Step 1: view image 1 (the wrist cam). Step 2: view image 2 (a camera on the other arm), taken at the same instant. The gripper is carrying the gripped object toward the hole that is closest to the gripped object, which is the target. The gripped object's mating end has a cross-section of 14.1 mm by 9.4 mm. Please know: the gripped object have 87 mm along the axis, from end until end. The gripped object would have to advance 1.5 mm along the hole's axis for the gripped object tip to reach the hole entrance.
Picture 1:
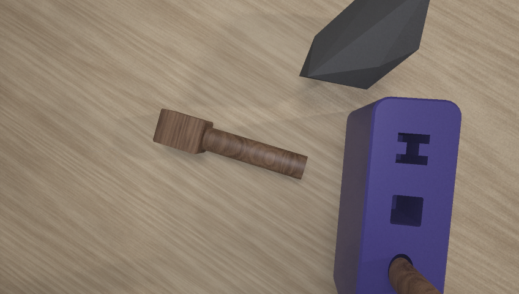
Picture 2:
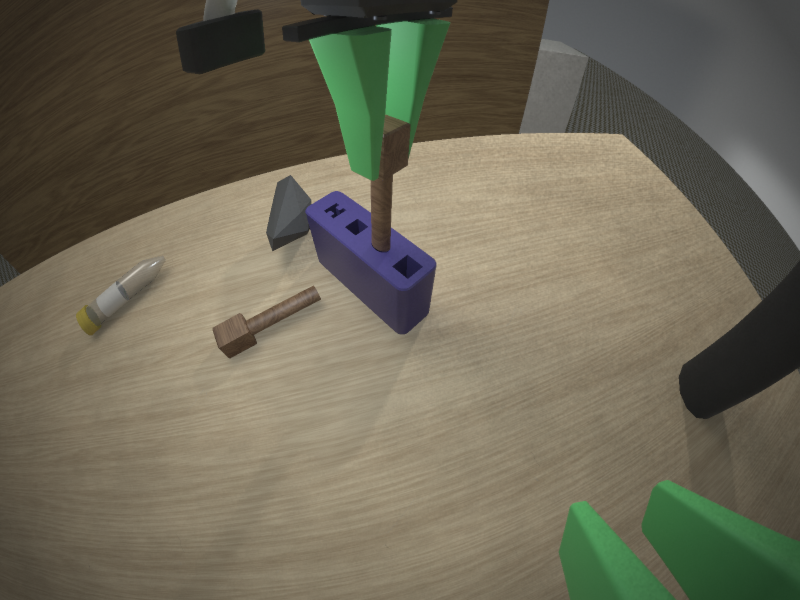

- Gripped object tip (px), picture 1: (400, 275)
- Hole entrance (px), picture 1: (400, 271)
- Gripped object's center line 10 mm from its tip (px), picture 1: (411, 287)
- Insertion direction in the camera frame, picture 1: [0.11, -0.03, 0.99]
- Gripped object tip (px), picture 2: (380, 245)
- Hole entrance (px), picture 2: (380, 245)
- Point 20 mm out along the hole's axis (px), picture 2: (379, 224)
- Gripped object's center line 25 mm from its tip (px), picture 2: (381, 216)
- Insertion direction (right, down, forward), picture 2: [-0.01, 0.53, 0.85]
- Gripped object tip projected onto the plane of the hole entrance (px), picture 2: (381, 246)
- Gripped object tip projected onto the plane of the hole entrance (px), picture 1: (399, 273)
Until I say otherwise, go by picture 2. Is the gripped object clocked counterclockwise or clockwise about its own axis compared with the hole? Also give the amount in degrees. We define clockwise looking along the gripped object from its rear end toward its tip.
6 deg counterclockwise
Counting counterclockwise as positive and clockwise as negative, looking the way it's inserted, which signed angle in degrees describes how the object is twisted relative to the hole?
6°
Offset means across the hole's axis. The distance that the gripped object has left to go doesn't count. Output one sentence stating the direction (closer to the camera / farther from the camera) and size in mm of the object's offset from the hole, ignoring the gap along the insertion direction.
The object is 0.9 mm closer to the camera.
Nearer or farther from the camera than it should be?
nearer
